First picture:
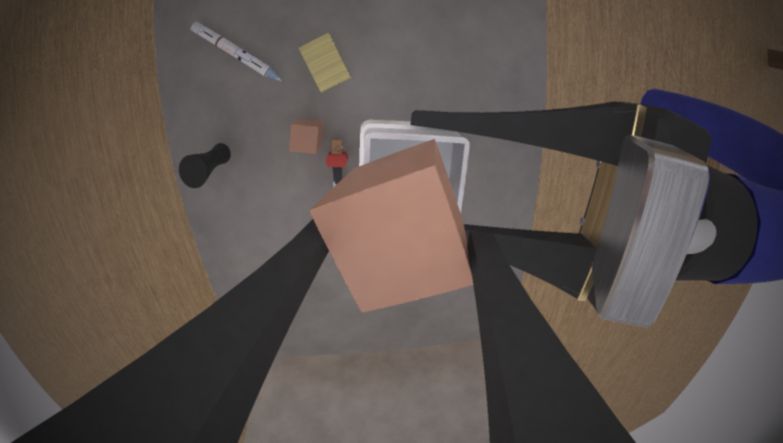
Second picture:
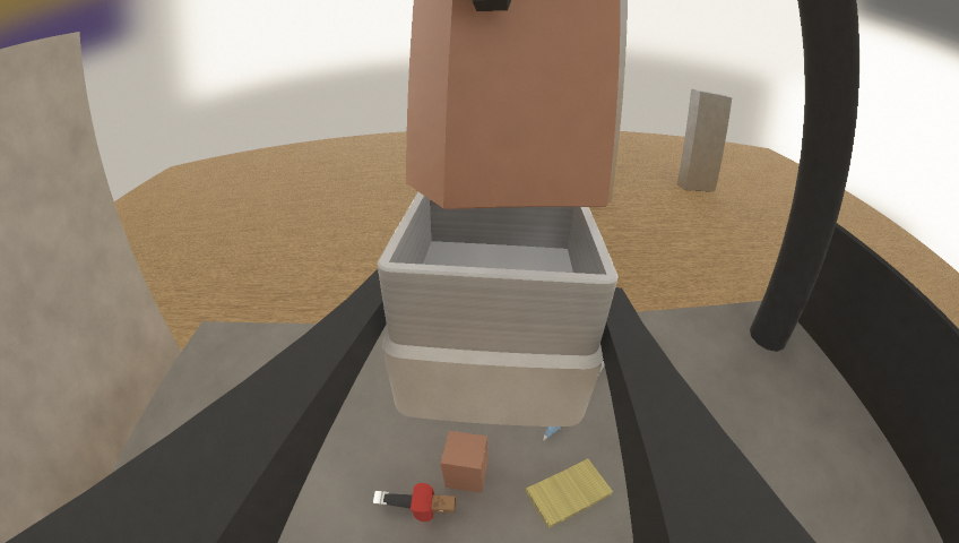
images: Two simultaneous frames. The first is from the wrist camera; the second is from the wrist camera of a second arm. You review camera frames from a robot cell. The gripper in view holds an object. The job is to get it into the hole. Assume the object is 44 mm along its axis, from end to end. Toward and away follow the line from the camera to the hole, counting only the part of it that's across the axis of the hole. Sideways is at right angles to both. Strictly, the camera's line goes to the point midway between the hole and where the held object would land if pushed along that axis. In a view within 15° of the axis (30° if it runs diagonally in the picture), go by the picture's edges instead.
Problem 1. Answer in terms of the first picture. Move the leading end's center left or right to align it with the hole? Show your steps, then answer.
Leading end at (408, 192), hole at (415, 186)
Gap along the axis ≈ 4.6 mm
Pushed straight in, it lands at (407, 188)
Its miss has a component of 8.3 px left
Scale that way ≈ 2.69 px/mm
Offset = 8.3 / 2.69 = 3.1 mm
Answer: Right

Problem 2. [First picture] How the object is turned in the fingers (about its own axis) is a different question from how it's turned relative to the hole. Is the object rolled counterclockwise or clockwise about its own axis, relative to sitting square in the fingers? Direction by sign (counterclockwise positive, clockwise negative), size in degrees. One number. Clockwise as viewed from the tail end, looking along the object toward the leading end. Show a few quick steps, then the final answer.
Across its leading end, its midline runs from (370, 205) to (449, 179)
Square in the fingers, that would run from (367, 188) to (451, 196)
So it's rolled about 25° counterclockwise
Answer: 25

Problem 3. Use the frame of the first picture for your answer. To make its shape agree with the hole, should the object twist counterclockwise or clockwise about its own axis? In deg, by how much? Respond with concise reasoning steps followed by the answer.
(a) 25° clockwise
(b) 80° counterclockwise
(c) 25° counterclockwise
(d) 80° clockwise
Across its leading end, its midline runs from (370, 205) to (449, 179)
Matched to the hole, that would run from (367, 188) to (451, 196)
So it's rolled about 25° counterclockwise
Answer: a

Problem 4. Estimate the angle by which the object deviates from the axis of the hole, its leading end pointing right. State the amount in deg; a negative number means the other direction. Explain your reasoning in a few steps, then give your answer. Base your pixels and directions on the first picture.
Leading end at (408, 192)
30 mm back along its center line: (400, 225)
If it were straight, that would be at (424, 227)
The difference has a component of 21.1 px left
At about 3.71 px/mm, that's 21.1 / 3.71 = 5.7 mm
Its tail end leans asin(5.7 / 30) = 11° that way, so its leading end points right
Answer: 11

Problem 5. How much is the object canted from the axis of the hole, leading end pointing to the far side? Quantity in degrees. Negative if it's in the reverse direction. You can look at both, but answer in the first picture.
7

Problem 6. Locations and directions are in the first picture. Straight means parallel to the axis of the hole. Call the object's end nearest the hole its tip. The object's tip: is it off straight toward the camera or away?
Away, by 7°.
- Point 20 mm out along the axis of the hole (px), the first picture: (425, 205)
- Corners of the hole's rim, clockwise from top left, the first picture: (370, 138), (464, 143), (453, 229), (367, 228)
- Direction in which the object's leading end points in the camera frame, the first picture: [0.12, -0.37, 0.92]
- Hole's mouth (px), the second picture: (500, 220)
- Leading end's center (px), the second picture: (497, 192)
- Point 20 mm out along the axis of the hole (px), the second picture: (505, 117)
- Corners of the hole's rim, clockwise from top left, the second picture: (429, 186), (575, 194), (606, 274), (388, 262)
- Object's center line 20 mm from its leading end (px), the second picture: (502, 90)
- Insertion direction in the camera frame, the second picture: [-0.03, 0.84, 0.54]
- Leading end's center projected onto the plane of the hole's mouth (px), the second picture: (496, 213)
